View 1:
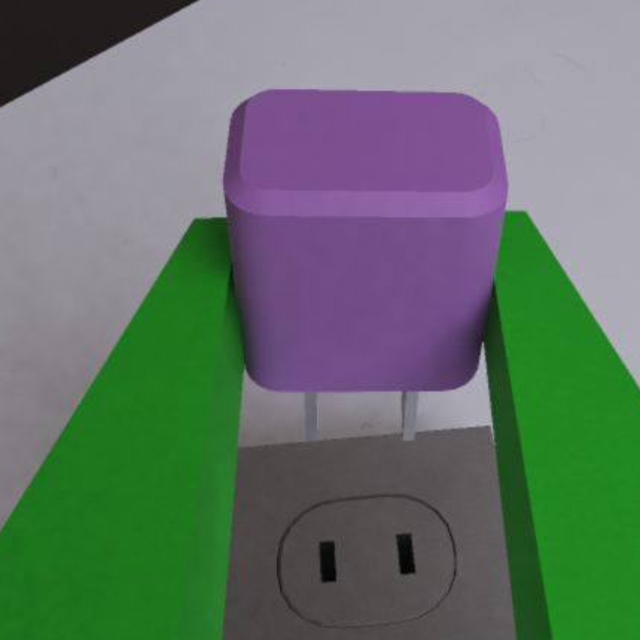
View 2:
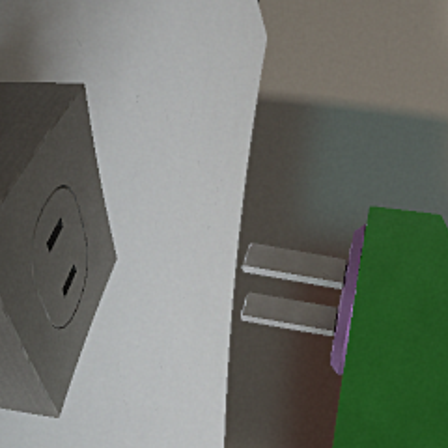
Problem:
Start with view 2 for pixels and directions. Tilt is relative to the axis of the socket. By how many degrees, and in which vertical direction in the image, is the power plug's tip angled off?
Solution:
4° up

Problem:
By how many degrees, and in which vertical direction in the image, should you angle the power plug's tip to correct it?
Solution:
4° down

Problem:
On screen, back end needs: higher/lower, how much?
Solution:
Higher, 4°

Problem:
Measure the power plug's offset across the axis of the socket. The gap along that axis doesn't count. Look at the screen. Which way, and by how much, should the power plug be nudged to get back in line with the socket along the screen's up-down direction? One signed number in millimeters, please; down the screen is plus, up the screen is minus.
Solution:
-1.0 mm

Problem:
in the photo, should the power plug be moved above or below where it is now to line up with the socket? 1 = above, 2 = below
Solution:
1

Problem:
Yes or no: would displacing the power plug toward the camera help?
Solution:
No

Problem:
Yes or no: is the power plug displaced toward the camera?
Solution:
Yes
